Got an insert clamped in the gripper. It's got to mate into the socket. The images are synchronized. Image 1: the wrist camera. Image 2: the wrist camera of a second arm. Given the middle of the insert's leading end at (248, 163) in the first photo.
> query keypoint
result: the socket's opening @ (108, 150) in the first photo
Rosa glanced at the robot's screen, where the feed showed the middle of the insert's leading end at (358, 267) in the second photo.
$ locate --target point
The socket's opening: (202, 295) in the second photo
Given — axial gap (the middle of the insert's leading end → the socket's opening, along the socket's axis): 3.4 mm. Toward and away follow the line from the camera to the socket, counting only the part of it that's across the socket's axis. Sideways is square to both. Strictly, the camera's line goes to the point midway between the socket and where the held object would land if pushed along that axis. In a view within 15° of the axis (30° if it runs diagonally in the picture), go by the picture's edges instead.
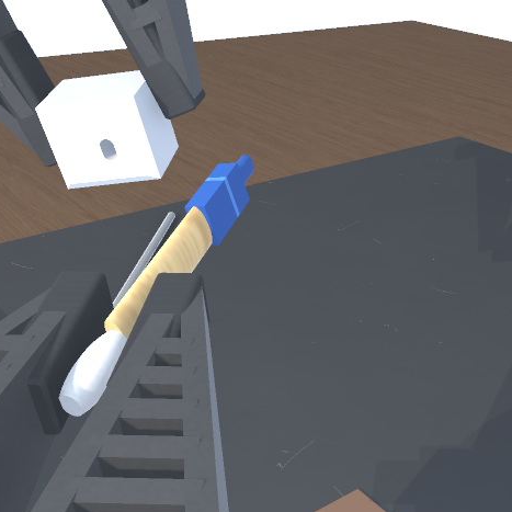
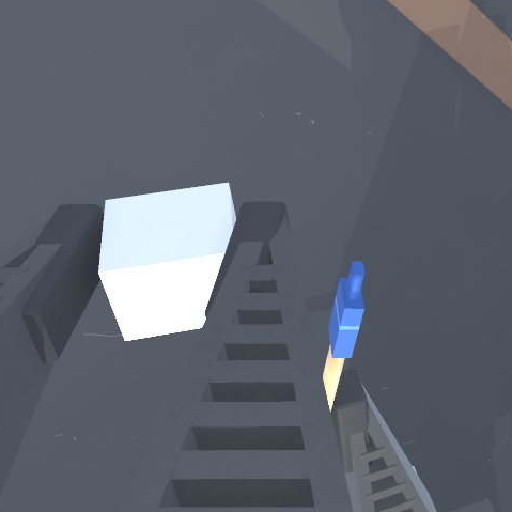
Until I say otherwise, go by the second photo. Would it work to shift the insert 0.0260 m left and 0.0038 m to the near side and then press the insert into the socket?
Not yet. Tilt the insert's tail end 13.0° right and 3.4° to the near side, pivoting on its tip. Roll it 2.9° clockwise, as seen from its tail end. Then make that move, and guide it straight in.

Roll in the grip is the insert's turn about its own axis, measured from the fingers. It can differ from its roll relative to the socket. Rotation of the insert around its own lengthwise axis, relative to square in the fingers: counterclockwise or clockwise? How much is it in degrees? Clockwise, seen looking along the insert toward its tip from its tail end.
Counterclockwise, 11.2°
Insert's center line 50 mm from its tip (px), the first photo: (111, 350)
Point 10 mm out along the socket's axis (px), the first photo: (90, 174)
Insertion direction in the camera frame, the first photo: [0.03, -0.60, 0.80]
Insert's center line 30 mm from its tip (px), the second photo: (331, 374)
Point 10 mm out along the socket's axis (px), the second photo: (214, 337)
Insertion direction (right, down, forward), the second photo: [-0.01, -0.74, -0.67]
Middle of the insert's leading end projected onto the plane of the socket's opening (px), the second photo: (357, 253)
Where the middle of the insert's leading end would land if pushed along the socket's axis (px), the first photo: (251, 154)

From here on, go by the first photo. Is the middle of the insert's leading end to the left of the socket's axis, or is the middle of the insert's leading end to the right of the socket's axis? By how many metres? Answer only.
Right, 0.0223 m

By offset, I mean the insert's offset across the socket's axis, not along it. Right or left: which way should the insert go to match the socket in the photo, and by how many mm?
Left, 22.3 mm
